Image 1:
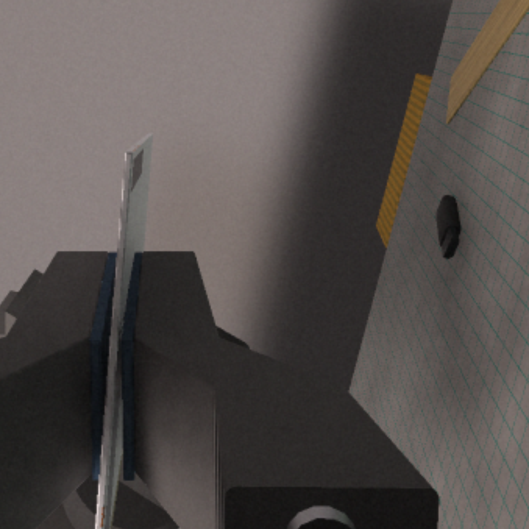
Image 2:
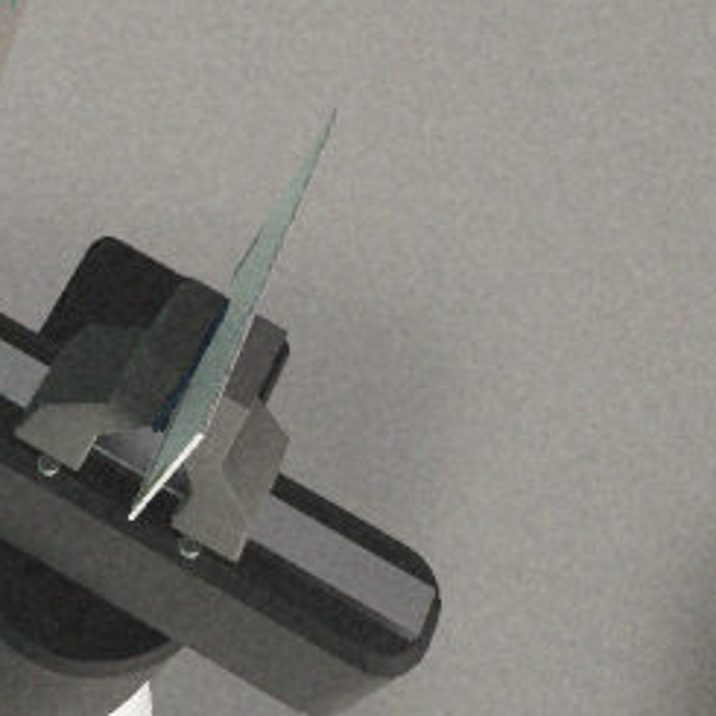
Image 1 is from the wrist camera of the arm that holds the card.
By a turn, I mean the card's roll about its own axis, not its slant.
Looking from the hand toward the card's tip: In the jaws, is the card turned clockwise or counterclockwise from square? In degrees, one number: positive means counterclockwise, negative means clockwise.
-4.8

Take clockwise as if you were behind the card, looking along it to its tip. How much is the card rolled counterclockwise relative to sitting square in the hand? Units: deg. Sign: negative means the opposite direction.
-4.8
